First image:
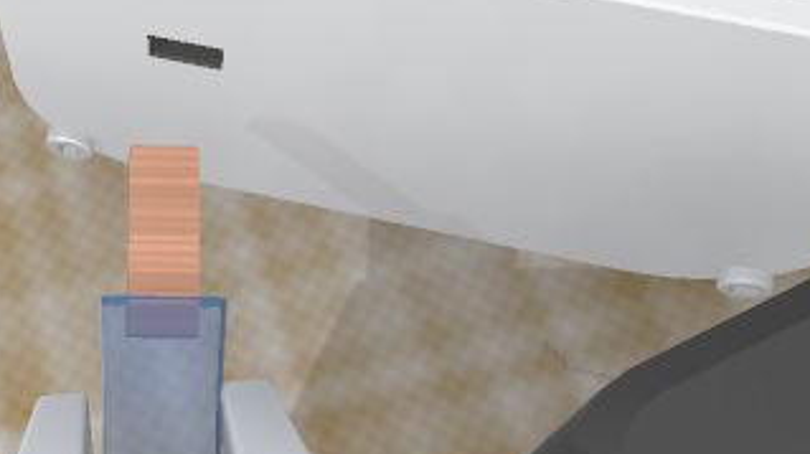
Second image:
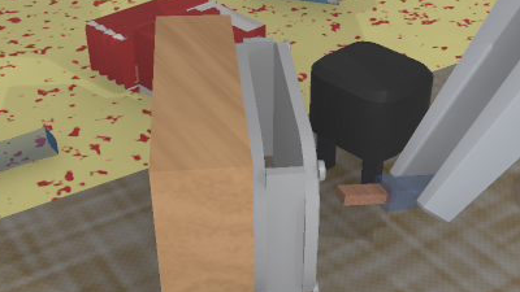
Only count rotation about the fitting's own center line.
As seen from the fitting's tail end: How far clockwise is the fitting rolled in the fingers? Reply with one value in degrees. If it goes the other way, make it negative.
4
